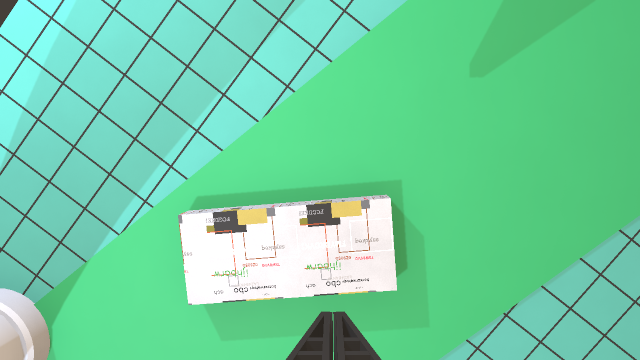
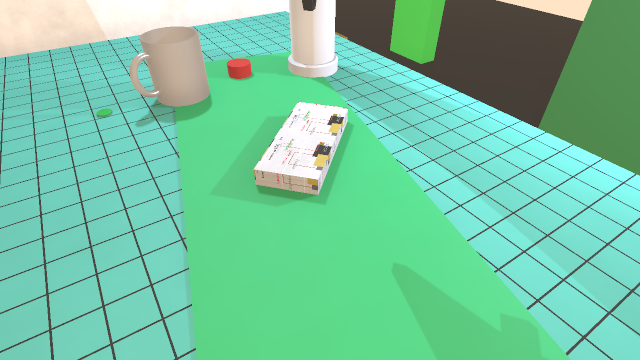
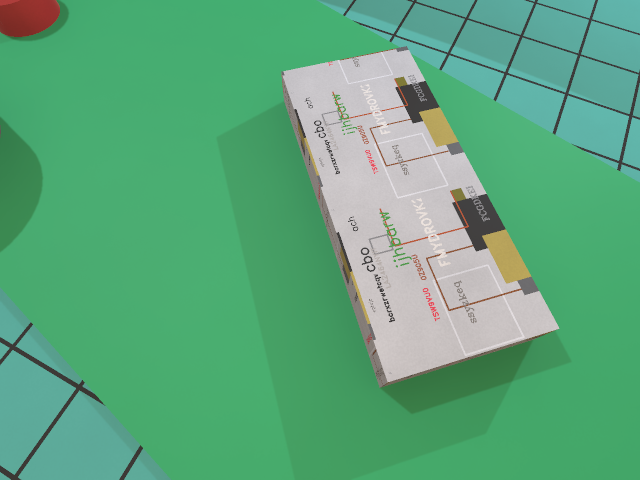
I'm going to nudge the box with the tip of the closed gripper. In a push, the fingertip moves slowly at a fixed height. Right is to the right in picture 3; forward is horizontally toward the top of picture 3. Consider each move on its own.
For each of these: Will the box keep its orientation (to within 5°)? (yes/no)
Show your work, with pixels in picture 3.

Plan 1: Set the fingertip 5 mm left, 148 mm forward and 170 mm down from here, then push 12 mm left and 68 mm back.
Center of mass: [395, 192]
Path: [412, 34] to [403, 120]
Looking along the push, its line passes 1 mm left of the center of mass.
The fingertip meets that side 64° from head-on, so it slides along it, and the force ends up right of the center of mass.
That turns it counterclockwise.
Answer: no

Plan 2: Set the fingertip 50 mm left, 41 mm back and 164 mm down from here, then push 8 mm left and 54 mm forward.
Center of mass: [395, 192]
Path: [349, 339] to [328, 224]
Looking along the push, its line passes 35 mm left of the center of mass.
The fingertip meets that side 82° from head-on, so it slides along it, and the force ends up near the center of mass.
Answer: yes
